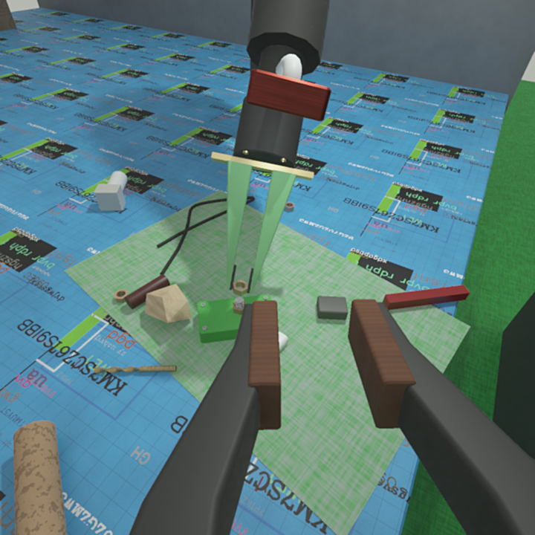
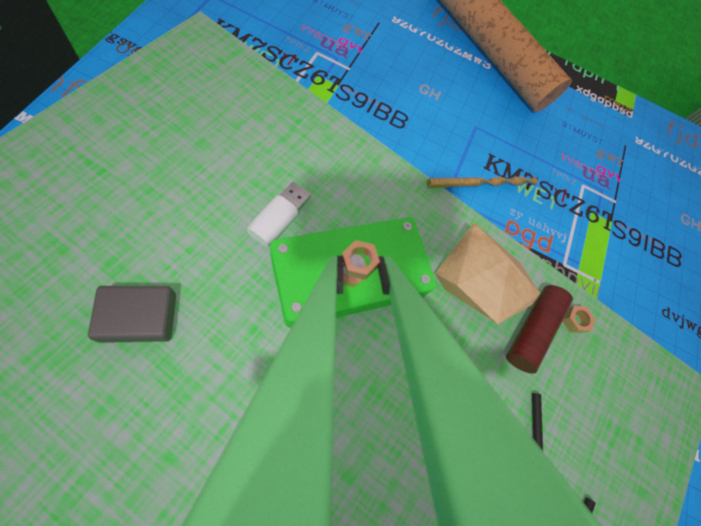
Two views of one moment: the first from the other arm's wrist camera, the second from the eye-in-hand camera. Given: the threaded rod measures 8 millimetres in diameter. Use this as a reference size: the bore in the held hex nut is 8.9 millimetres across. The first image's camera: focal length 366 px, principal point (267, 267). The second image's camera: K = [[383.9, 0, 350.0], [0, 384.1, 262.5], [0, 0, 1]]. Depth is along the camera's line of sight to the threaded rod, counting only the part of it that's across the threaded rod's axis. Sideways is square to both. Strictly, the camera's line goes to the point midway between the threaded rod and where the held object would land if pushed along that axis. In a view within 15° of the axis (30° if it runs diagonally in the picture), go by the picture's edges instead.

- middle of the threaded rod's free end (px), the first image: (239, 299)
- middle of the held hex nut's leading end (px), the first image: (239, 290)
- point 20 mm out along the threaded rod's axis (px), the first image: (239, 284)
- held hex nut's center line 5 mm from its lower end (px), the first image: (240, 286)
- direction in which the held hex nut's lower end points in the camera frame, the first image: [-0.17, 0.70, 0.69]
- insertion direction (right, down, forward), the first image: [-0.04, 0.73, 0.69]
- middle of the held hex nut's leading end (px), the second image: (360, 263)
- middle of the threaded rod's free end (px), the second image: (355, 262)
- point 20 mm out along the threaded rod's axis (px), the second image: (365, 243)
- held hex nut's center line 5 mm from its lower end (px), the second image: (360, 259)
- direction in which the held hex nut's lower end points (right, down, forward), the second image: [-0.03, 0.37, 0.93]
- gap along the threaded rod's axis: 8.7 mm
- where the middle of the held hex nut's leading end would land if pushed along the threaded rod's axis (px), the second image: (356, 270)
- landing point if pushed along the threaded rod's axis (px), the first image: (239, 296)
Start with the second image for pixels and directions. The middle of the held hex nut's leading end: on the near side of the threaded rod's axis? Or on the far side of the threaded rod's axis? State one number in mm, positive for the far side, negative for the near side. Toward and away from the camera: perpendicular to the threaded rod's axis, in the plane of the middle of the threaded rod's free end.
-3.4
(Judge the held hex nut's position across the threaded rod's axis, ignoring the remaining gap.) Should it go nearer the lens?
No
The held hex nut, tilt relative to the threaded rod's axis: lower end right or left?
right
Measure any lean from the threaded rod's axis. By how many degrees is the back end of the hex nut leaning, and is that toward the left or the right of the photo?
7°, toward the left.
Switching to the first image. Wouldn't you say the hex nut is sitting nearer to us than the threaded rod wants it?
No
